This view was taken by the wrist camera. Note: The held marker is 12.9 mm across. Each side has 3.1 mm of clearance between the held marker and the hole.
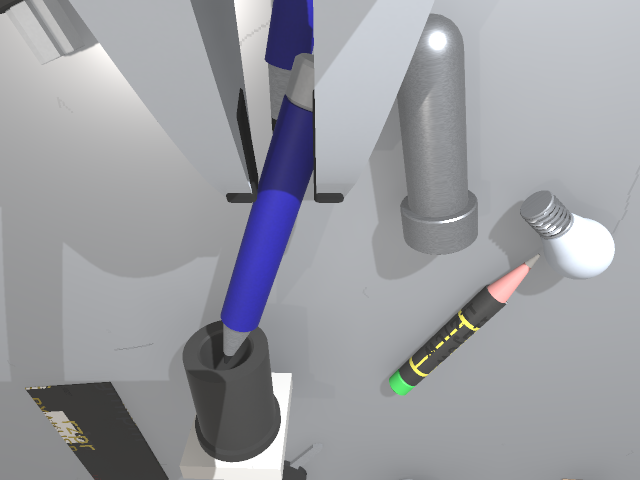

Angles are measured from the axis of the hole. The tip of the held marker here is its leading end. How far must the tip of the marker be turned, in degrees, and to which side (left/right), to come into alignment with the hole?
19 degrees, right
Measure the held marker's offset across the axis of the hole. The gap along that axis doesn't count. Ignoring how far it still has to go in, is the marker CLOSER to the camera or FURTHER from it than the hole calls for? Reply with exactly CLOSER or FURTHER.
CLOSER
